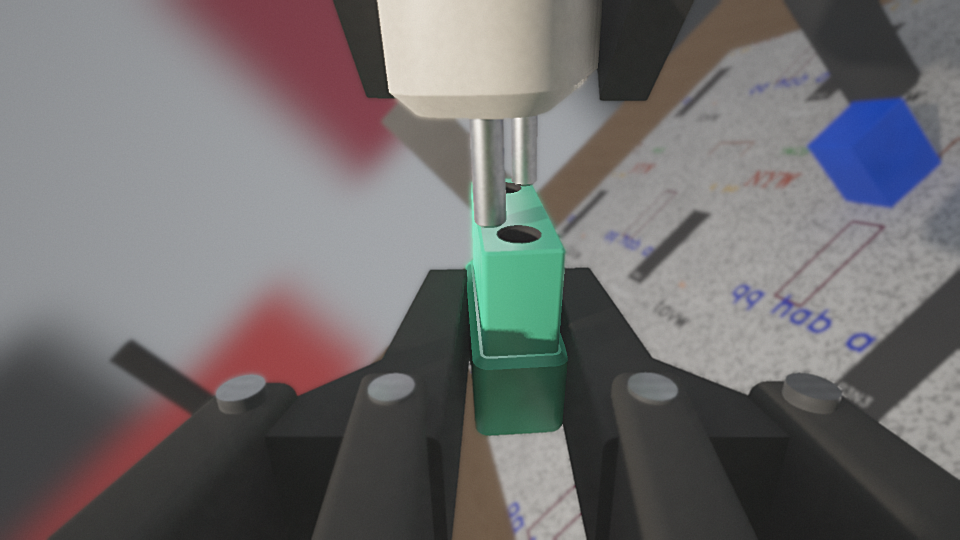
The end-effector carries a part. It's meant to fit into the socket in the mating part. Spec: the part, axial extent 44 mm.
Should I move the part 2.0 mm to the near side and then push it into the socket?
Not yet. Roll the part 23° counterclockwise, as seen from its rear end. Then make that move, and slide it straight in.

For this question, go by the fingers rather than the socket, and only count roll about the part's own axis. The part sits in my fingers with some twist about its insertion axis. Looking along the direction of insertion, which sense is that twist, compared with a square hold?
Clockwise

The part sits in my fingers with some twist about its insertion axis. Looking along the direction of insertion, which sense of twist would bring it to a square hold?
Counterclockwise

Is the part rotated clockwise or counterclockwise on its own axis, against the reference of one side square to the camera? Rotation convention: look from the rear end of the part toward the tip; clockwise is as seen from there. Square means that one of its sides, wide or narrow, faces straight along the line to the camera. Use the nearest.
clockwise

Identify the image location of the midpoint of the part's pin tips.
(509, 201)

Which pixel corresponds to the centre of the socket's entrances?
(510, 208)

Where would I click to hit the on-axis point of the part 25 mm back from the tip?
(505, 17)

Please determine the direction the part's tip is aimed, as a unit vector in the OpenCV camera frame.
[0.05, 0.89, 0.45]

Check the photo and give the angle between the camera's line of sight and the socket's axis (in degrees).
69°

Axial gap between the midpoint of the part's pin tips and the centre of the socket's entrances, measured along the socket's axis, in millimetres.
0.4 mm

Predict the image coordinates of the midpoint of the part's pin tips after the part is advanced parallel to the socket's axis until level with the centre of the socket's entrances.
(509, 203)

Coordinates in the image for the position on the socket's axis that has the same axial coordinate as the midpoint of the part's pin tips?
(510, 205)

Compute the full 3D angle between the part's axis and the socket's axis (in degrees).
2°
